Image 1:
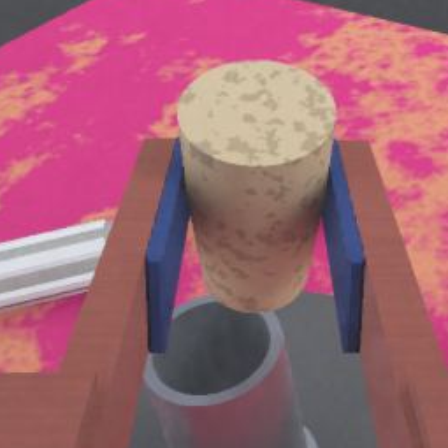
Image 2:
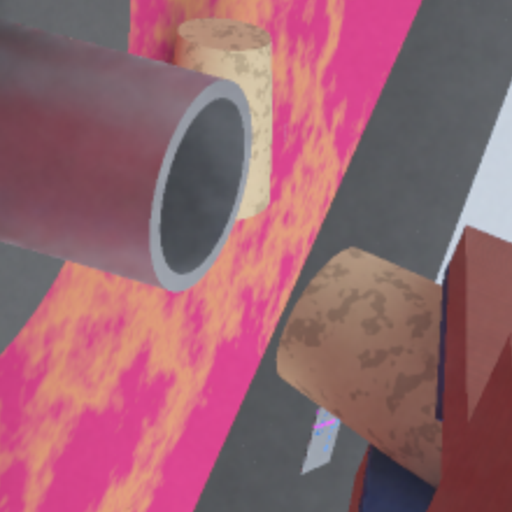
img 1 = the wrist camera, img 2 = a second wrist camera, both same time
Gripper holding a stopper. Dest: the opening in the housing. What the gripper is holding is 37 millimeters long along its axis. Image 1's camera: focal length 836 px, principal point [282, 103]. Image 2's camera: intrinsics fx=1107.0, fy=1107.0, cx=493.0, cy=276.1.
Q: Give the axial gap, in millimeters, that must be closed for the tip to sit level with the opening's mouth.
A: 17.9 mm
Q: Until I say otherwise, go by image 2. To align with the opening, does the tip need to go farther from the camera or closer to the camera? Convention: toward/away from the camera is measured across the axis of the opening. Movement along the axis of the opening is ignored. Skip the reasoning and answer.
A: Closer
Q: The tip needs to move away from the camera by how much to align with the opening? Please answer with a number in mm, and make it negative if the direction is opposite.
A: -3.0
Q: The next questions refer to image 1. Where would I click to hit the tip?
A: [255, 268]
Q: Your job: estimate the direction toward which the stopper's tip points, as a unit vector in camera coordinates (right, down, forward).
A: [-0.03, 0.75, 0.66]
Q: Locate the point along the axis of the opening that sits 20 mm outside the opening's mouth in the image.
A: [188, 266]
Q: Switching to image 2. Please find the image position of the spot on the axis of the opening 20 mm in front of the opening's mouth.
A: [357, 229]
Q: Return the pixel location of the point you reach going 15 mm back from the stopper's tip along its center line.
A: [424, 372]
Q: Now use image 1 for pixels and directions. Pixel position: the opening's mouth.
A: [211, 345]
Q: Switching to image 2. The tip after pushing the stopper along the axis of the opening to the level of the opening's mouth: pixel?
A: [189, 275]
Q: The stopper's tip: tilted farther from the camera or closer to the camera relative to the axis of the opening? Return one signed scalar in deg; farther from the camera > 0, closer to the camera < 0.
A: 6
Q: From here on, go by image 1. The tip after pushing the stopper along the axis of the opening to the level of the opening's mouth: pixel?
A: [272, 339]
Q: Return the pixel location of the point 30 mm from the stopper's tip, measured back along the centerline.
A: [256, 144]
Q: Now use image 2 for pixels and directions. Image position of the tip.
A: [322, 313]
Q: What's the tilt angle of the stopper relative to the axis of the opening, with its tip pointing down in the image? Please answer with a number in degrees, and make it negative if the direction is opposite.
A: -13
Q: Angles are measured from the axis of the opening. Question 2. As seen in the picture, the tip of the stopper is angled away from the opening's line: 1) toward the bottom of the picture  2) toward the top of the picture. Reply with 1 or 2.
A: 2
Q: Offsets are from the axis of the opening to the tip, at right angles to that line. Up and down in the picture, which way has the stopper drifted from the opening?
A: Down
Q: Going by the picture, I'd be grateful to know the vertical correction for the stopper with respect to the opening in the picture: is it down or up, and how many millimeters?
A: Up, 11.1 mm
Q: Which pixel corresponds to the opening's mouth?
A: [205, 186]
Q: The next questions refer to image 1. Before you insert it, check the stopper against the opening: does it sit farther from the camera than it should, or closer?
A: Closer
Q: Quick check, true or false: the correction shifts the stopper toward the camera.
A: False
